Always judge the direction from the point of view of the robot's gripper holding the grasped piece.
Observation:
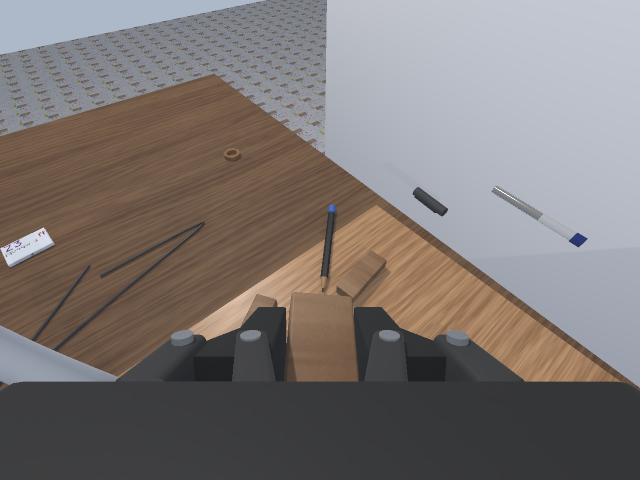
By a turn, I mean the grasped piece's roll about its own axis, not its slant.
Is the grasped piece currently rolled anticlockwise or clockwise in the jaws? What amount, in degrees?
clockwise, 8°
